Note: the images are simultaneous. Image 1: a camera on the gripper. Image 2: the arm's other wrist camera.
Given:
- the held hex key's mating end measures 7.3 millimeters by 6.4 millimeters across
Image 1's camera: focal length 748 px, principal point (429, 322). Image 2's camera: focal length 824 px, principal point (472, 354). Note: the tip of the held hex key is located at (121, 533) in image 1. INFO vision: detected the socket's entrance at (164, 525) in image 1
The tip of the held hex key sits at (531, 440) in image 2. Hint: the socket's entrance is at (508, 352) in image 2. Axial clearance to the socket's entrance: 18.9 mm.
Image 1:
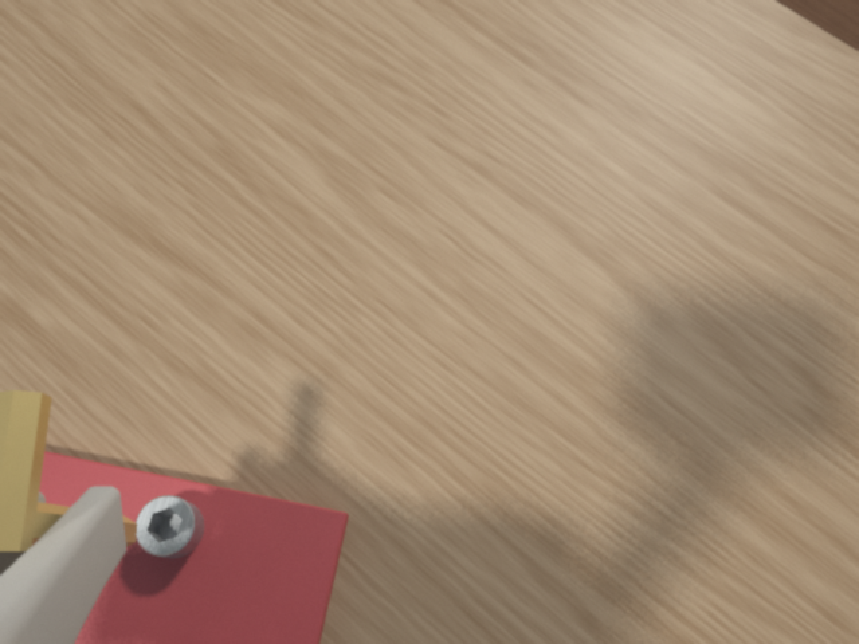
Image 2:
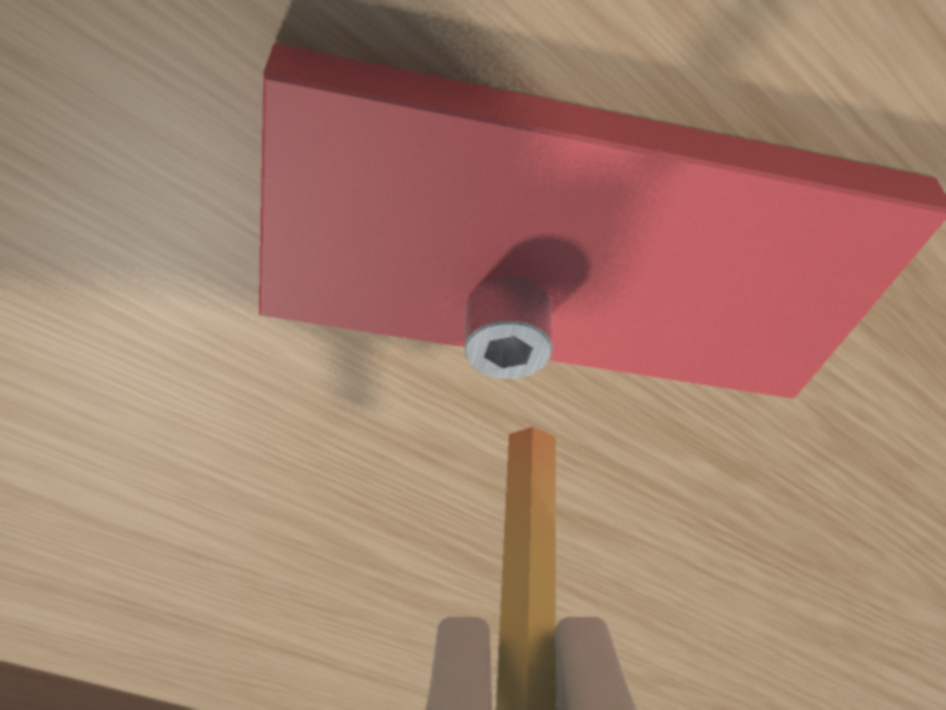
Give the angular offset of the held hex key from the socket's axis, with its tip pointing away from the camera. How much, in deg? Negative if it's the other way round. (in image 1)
4

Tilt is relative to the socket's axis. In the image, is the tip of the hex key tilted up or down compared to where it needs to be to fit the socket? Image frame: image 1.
up

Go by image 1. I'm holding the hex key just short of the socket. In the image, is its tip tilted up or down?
Up

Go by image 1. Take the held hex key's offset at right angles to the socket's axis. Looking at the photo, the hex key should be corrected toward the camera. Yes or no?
Yes

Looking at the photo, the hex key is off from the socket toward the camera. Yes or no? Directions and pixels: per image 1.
No

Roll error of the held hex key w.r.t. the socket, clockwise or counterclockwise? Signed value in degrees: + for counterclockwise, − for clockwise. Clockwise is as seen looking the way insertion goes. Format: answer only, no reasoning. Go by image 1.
12

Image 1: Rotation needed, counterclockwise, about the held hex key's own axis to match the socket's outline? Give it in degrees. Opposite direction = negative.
-12
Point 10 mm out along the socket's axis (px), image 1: (151, 520)
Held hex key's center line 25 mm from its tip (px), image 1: (77, 529)
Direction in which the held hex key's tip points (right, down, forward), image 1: [-0.08, 0.29, 0.95]
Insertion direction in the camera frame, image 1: [-0.04, 0.36, 0.93]
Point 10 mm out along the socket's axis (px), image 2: (508, 403)
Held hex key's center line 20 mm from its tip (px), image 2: (528, 570)
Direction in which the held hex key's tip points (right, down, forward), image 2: [0.07, -0.72, 0.69]
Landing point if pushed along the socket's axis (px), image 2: (528, 338)
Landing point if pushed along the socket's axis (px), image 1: (149, 540)

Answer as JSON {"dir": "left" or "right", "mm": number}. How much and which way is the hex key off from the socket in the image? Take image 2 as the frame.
{"dir": "right", "mm": 3.2}

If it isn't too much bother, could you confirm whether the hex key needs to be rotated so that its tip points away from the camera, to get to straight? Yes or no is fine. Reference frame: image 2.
No

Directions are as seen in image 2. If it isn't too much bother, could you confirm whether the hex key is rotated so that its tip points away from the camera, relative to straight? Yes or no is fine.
Yes
